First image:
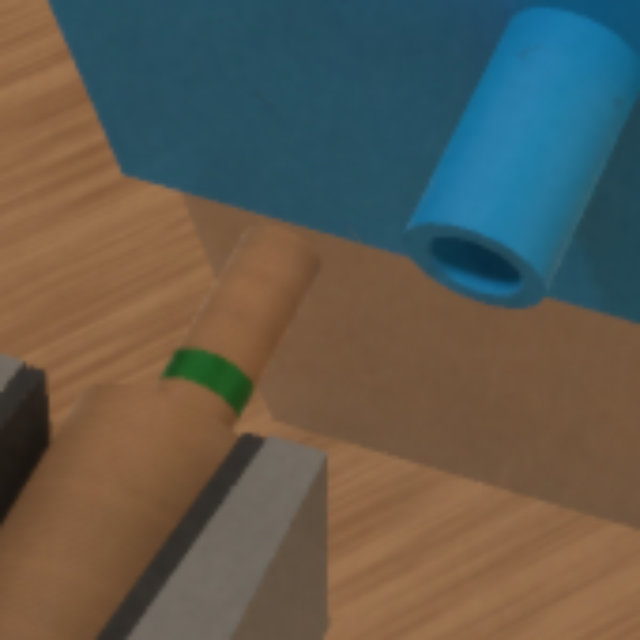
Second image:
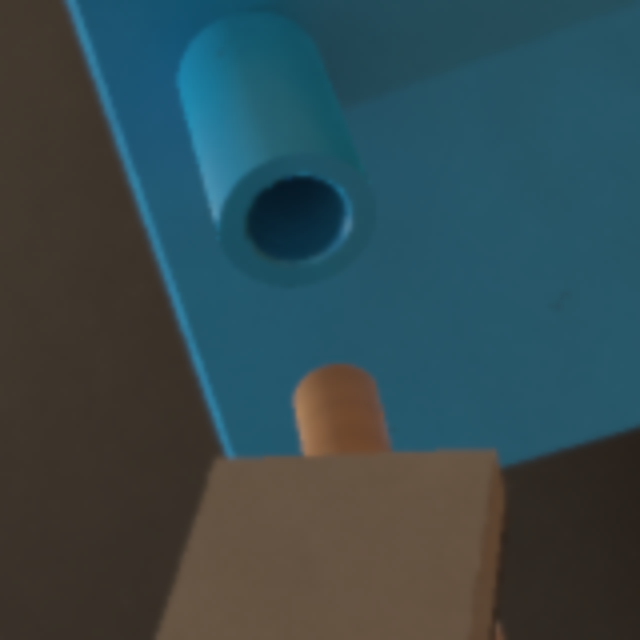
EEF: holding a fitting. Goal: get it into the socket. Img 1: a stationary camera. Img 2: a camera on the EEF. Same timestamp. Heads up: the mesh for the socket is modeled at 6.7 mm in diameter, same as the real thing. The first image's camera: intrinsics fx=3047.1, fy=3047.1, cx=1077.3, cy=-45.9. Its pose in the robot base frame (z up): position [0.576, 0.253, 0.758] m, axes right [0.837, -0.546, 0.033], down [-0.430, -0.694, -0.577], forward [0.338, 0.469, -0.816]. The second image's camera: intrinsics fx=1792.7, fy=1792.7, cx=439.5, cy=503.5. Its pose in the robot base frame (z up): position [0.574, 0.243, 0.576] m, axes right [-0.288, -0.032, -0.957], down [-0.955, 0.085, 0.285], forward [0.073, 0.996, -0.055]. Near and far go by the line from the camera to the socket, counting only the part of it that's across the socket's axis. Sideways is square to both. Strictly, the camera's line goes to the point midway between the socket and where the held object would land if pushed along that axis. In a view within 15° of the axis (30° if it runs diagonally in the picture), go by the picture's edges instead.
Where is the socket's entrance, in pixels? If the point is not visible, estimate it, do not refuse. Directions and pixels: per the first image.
(473, 266)
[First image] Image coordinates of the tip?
(284, 249)
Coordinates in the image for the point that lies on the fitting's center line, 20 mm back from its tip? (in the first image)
(144, 494)
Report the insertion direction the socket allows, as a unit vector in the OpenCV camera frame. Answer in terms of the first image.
[0.29, -0.78, 0.56]
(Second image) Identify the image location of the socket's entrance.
(298, 222)
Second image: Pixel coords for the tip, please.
(335, 394)
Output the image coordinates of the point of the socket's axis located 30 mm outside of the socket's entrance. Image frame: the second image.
(402, 537)
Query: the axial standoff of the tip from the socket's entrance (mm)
3.1
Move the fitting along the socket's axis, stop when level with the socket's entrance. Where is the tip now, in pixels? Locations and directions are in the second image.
(326, 366)
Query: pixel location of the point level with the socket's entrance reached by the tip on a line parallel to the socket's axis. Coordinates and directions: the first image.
(303, 212)
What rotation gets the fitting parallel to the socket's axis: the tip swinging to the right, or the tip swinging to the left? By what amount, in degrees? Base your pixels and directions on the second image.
4 degrees left
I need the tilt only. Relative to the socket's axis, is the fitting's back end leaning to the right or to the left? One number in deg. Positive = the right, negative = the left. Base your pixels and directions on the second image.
-4
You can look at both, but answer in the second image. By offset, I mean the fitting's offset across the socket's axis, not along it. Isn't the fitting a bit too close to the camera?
No
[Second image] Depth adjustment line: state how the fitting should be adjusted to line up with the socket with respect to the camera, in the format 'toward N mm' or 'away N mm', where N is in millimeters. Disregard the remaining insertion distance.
toward 12.6 mm
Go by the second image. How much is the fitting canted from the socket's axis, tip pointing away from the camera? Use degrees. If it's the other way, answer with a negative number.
0
